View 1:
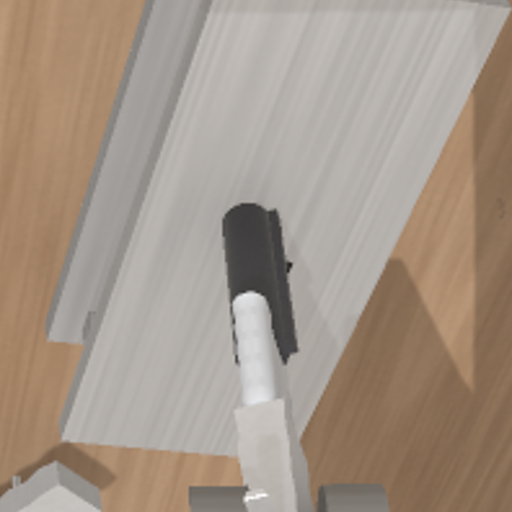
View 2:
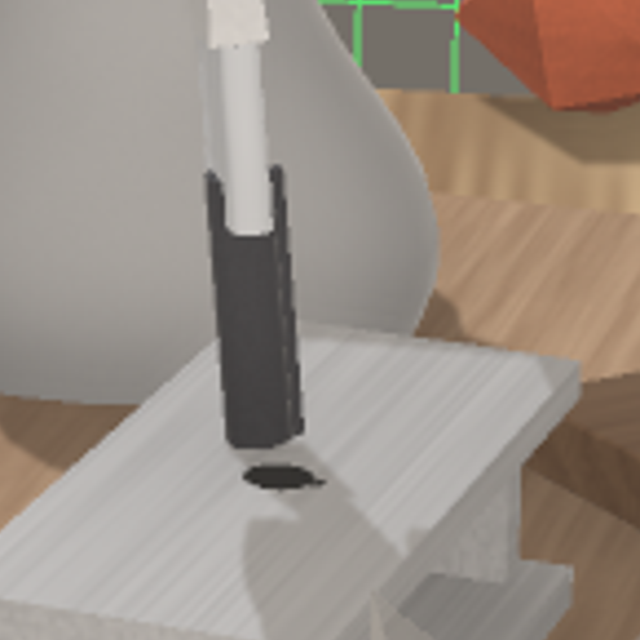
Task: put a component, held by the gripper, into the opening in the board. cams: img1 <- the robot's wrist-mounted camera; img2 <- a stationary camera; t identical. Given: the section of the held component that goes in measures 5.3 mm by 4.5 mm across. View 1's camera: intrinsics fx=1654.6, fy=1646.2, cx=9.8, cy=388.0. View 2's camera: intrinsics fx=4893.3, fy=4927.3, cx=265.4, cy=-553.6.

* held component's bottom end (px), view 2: (259, 439)
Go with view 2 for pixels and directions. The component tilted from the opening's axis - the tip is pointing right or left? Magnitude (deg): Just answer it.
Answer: right, 6°
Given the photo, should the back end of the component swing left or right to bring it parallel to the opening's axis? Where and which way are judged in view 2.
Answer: right
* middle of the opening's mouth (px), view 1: (260, 264)
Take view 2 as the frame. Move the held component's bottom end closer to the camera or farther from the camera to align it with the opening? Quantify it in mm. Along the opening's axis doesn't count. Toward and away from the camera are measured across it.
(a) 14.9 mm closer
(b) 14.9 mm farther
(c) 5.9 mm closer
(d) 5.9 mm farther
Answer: c
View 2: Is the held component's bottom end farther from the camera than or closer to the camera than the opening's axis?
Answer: farther
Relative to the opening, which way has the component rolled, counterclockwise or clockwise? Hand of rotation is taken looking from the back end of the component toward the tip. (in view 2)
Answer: counterclockwise
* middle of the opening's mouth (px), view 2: (278, 477)
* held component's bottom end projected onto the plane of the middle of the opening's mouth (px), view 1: (245, 218)
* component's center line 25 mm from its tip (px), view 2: (229, 73)
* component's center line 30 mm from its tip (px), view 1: (273, 457)
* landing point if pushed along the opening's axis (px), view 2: (259, 445)
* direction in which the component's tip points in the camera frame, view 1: [0.03, -0.70, 0.72]
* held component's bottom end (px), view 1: (246, 221)
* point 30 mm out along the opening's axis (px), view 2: (291, 32)
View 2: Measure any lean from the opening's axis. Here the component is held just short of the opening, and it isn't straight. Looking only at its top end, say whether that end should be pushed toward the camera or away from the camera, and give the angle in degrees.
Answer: Toward the camera, 2°
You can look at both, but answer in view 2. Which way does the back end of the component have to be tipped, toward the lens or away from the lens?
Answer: Toward the lens
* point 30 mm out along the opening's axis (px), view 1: (328, 503)
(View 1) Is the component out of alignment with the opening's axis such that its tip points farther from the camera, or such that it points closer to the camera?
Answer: farther
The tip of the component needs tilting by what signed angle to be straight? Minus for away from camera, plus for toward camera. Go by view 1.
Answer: +3°
